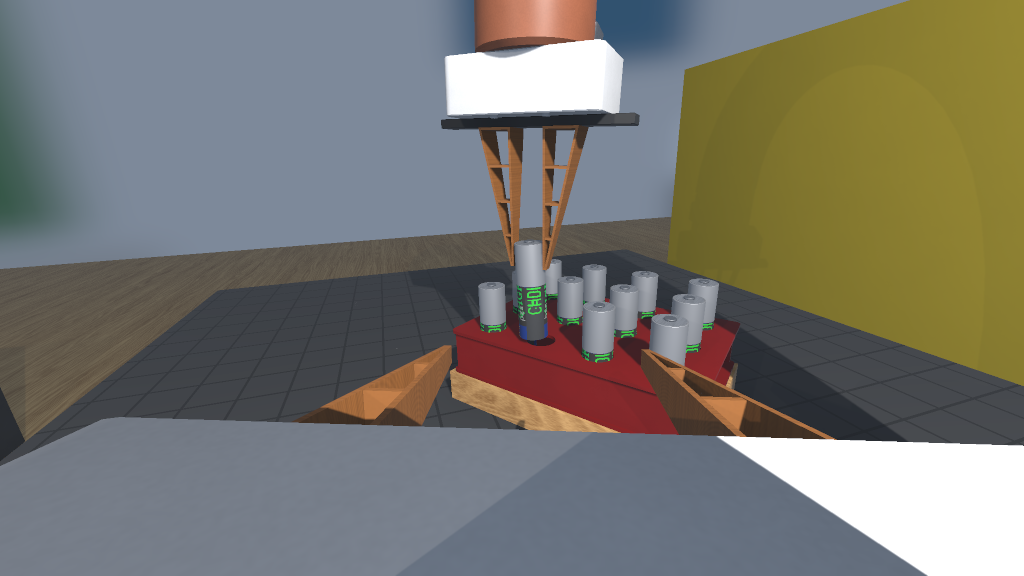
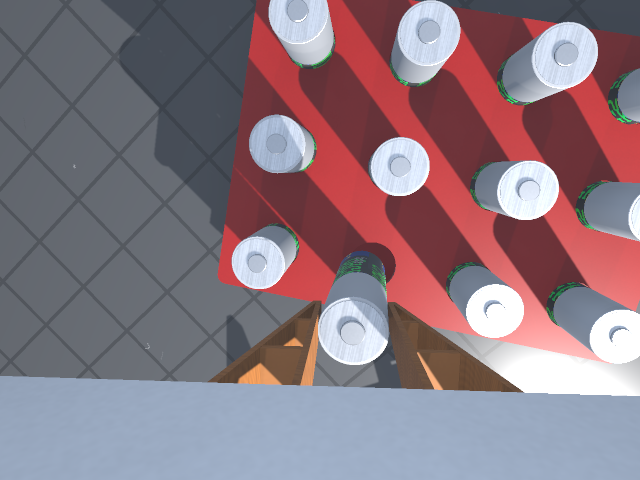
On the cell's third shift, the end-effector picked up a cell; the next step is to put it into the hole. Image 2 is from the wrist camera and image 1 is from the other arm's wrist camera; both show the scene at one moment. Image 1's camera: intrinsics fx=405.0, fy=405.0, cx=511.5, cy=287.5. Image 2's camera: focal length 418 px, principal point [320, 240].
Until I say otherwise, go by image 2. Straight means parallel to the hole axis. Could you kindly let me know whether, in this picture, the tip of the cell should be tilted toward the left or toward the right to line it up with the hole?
The tip should be tilted toward the left.
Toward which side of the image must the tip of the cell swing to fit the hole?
Left
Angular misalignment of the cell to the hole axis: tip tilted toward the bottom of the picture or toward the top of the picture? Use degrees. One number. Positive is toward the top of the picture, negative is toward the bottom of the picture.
0
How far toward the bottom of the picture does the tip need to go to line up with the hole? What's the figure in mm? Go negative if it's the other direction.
-3
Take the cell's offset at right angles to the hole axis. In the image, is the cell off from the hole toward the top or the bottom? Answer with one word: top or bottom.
bottom
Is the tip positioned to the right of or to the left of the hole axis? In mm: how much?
Left, 5 mm
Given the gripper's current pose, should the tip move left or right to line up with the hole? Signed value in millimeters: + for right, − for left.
5
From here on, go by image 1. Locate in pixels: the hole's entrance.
[540, 339]
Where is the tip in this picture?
[533, 335]
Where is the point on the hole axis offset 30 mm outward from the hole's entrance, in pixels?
[540, 302]
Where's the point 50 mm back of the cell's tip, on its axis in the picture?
[530, 270]
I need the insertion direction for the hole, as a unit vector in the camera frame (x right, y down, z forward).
[0.03, 0.95, 0.30]
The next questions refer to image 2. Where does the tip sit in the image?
[361, 273]
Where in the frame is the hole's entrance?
[371, 265]
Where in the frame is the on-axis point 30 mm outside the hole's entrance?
[373, 282]
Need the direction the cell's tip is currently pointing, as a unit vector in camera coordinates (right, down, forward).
[0.13, -0.17, 0.98]
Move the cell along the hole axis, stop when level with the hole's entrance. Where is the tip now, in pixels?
[361, 271]
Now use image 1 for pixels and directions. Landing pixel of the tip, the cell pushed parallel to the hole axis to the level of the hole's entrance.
[533, 340]
